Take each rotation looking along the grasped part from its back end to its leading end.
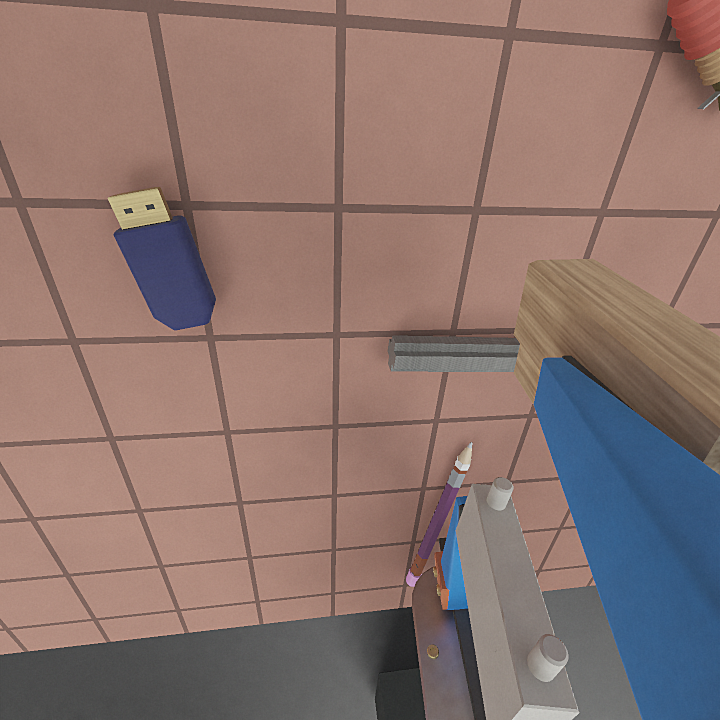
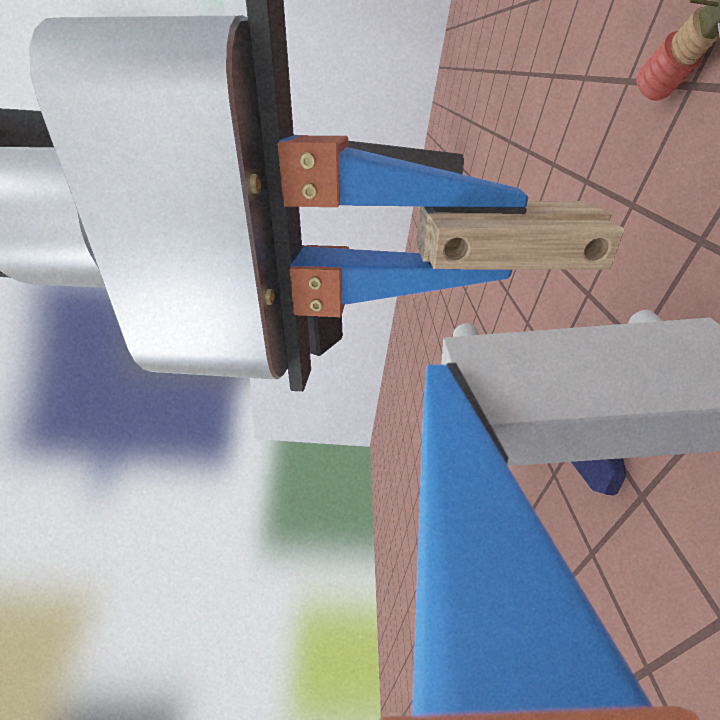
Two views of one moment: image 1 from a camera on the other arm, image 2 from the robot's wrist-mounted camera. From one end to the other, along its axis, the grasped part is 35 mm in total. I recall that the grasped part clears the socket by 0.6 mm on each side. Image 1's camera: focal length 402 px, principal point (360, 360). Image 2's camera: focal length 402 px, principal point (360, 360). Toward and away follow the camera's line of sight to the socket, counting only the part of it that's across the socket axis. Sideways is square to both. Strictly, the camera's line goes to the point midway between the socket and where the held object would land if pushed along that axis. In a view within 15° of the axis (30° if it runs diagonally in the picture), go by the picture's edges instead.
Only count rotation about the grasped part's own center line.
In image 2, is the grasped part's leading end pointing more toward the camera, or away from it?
away

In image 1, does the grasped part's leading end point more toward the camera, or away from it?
toward

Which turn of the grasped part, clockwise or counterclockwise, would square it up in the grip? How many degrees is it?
4° clockwise

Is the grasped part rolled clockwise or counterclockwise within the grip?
counterclockwise
